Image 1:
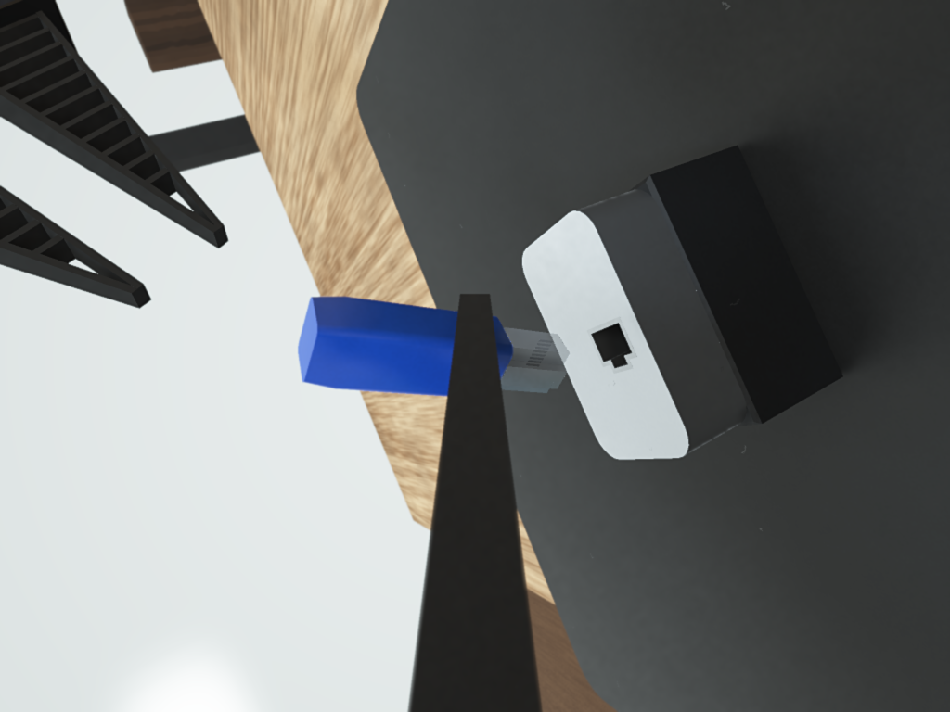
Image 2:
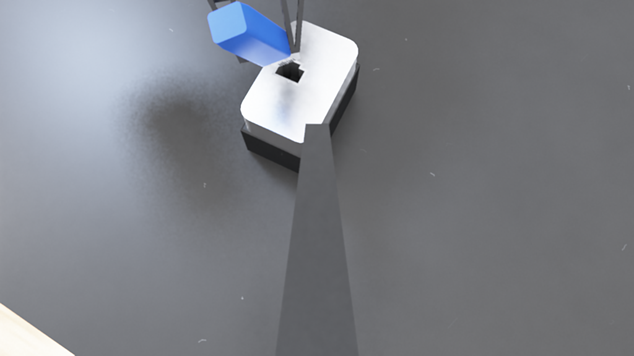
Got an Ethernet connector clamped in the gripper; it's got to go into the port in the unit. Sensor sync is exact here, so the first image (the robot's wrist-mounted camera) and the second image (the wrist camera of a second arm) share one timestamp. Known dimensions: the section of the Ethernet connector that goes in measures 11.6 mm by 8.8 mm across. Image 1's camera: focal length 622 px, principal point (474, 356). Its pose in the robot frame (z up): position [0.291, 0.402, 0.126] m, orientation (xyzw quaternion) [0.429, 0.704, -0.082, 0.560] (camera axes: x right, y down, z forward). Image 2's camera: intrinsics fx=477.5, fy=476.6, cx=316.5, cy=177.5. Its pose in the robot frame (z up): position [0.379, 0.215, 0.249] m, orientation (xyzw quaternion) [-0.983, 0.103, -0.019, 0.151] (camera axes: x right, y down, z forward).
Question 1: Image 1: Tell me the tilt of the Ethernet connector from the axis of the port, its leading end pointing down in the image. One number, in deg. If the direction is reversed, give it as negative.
+24.6
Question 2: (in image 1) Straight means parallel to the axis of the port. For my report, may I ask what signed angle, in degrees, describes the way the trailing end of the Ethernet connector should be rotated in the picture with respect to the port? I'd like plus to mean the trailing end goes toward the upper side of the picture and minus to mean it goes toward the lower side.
-24.6°
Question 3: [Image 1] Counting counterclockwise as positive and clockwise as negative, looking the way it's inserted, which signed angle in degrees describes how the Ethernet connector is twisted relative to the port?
38.3°
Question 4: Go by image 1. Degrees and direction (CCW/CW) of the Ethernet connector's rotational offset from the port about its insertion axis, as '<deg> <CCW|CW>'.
38.3 CCW
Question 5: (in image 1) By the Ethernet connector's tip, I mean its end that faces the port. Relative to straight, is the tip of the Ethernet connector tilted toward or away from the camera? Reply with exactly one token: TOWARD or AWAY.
AWAY
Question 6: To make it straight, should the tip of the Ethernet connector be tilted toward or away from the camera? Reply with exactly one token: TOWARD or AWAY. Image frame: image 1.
TOWARD
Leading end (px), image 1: (553, 363)
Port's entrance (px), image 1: (610, 343)
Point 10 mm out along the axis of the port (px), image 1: (576, 359)
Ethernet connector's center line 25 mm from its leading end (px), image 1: (450, 353)
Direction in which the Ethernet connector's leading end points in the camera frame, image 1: [0.89, 0.09, 0.45]
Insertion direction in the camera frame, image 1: [0.86, -0.36, 0.36]
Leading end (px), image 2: (287, 56)
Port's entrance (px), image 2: (289, 72)
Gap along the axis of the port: 1.6 cm
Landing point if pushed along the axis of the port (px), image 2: (288, 74)
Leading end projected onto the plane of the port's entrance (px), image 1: (608, 338)
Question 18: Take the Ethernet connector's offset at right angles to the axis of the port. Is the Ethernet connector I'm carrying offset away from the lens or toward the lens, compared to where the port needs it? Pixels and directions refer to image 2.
It's offset toward the lens.
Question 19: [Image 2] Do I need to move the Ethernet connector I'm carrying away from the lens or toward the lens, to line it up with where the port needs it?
I need to move it away from the lens.
